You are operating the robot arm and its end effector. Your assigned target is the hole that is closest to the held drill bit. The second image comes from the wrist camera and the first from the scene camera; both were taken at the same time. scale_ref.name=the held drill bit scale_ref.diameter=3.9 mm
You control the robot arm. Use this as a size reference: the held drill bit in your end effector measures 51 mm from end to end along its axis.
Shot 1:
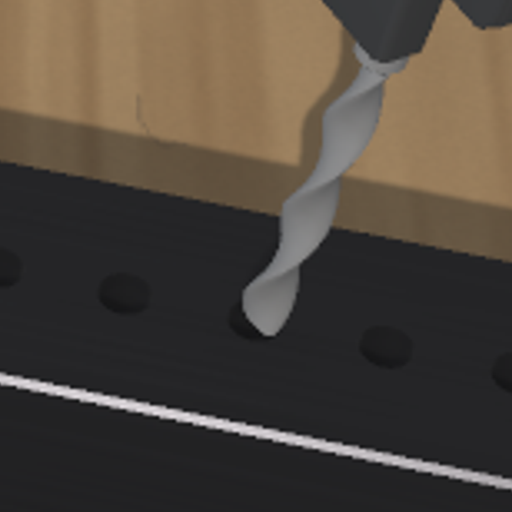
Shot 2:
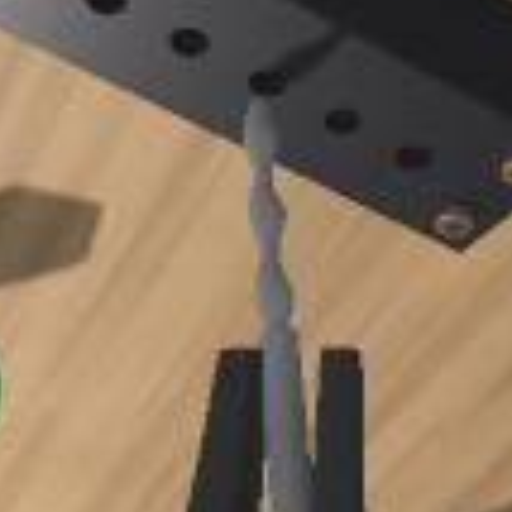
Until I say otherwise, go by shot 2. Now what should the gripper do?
Tilt the held drill bit's rear end 8.2 deg to the left, pivoting on its leading end. Shift the held drill bit 0.7 mm to the right and 1.7 mm nearer to the camera. Then push it straight in.
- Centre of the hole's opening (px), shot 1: [255, 320]
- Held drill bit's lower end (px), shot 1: [259, 318]
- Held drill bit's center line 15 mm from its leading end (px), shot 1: [321, 183]
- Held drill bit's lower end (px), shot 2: [258, 108]
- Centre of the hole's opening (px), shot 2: [267, 82]
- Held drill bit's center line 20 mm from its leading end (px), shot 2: [272, 264]
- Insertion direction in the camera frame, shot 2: [0.00, -0.64, 0.77]
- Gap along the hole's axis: 2.3 mm
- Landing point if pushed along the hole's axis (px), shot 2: [260, 92]
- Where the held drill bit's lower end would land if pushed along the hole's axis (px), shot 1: [254, 337]
